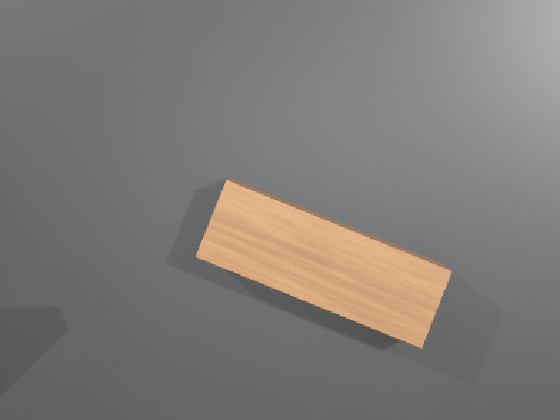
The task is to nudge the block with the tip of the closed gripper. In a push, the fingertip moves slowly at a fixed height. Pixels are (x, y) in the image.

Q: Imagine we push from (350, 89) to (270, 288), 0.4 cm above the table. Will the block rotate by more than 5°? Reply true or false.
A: true
